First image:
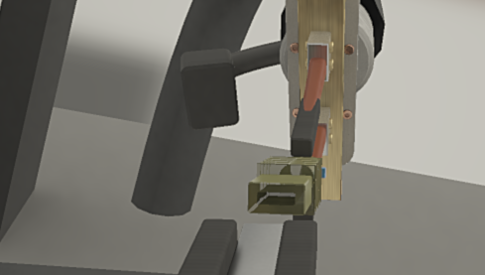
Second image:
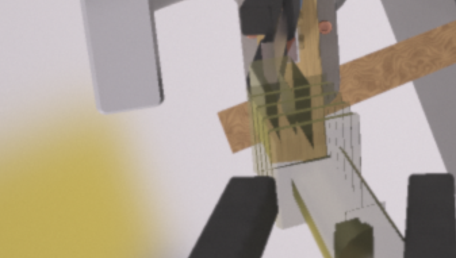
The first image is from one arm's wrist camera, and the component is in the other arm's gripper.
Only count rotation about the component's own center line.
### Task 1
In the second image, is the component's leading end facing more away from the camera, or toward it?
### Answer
Away
